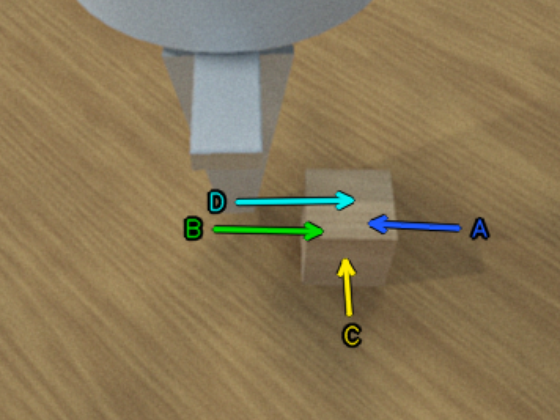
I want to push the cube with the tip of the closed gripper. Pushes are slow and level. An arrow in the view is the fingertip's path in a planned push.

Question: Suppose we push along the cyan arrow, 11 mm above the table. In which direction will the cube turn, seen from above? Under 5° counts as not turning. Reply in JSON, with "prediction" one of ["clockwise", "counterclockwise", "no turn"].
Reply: {"prediction": "clockwise"}
